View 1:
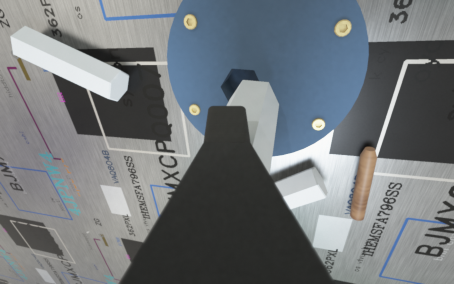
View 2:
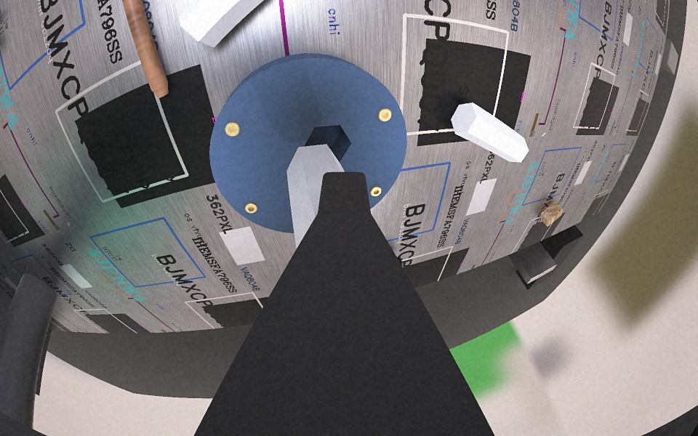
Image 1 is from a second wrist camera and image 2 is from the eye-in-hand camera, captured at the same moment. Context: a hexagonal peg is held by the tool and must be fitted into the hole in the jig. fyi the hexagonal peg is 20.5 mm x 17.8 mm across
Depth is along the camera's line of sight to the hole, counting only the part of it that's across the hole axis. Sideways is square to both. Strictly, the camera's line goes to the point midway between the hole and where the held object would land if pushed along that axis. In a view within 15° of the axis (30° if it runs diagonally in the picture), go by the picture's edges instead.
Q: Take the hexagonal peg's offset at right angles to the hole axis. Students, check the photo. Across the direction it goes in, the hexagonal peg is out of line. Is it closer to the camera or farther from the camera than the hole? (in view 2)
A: Closer

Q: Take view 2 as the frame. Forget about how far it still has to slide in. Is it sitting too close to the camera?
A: Yes

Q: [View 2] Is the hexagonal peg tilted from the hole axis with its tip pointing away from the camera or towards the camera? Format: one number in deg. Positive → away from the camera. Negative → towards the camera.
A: 6

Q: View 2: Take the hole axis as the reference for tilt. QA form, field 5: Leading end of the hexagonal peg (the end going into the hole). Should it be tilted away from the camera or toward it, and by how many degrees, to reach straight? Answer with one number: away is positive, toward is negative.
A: -6°

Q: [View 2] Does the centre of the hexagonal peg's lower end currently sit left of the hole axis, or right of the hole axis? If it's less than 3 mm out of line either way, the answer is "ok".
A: left

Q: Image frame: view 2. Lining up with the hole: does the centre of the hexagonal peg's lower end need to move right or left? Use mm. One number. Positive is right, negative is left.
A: 8.0

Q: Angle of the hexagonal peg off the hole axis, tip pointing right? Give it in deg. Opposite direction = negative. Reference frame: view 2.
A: -2

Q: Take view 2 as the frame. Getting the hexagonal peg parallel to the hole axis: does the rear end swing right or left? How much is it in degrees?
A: 2° left

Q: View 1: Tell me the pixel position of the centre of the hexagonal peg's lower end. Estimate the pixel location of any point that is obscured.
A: [254, 101]

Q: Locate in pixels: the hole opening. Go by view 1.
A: [241, 88]

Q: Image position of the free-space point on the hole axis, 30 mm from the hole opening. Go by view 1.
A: [227, 111]

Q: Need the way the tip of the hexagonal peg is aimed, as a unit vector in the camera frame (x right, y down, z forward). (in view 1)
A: [0.24, -0.57, 0.78]

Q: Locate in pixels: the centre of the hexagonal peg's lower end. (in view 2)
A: [313, 166]

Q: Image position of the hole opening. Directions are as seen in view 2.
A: [327, 145]

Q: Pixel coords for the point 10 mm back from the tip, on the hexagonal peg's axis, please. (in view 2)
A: [317, 179]

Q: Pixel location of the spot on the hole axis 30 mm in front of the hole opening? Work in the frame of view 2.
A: [343, 185]

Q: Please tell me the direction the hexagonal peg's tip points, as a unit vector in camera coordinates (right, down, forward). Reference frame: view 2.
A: [-0.24, -0.57, 0.78]

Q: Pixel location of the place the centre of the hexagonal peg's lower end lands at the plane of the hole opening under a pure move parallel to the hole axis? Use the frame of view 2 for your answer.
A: [308, 147]

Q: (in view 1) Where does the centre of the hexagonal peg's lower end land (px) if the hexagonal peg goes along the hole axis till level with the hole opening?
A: [258, 90]

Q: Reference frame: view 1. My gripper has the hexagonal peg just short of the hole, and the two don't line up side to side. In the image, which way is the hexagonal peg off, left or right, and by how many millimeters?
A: Right, 7.5 mm

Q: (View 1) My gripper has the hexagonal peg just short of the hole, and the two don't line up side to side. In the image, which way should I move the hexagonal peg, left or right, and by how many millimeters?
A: Left, 7.5 mm
